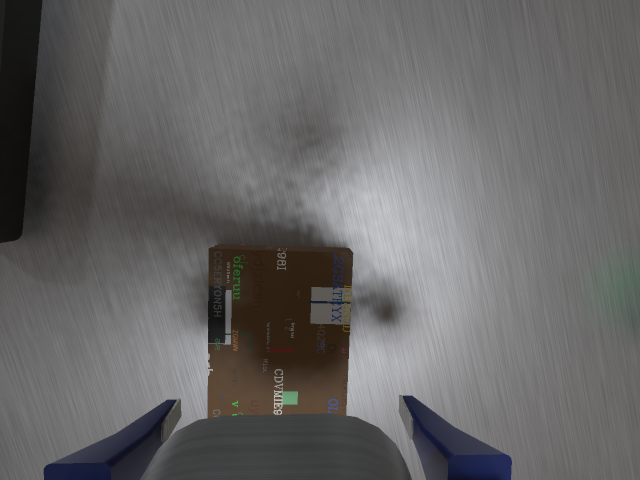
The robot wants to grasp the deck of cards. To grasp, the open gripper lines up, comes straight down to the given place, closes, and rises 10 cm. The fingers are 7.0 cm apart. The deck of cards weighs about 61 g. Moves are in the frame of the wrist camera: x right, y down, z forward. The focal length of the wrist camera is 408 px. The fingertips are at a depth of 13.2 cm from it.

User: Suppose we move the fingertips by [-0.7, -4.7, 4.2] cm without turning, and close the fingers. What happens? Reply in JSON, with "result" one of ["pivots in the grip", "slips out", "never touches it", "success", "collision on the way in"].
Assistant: {"result": "success"}
